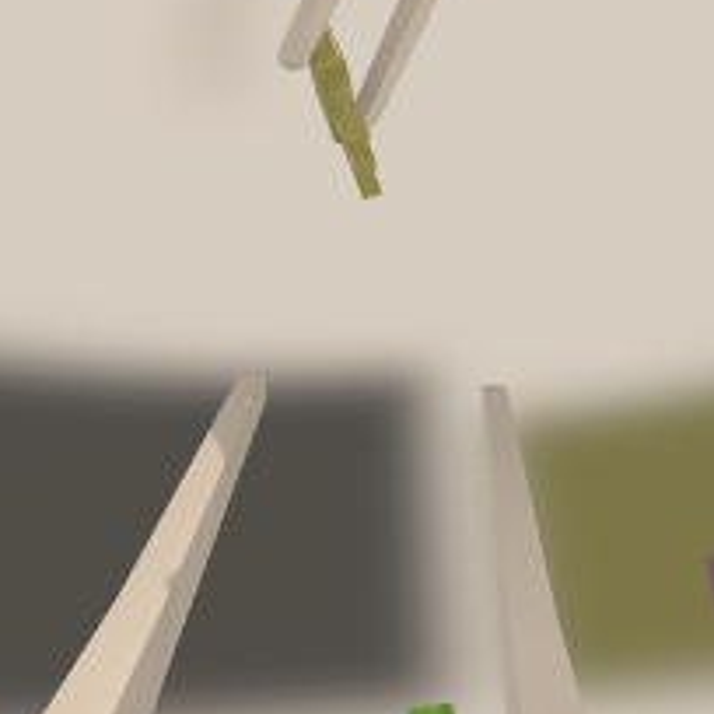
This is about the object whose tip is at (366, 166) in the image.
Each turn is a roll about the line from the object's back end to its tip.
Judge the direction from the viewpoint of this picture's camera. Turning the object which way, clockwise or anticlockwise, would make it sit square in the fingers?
Anticlockwise
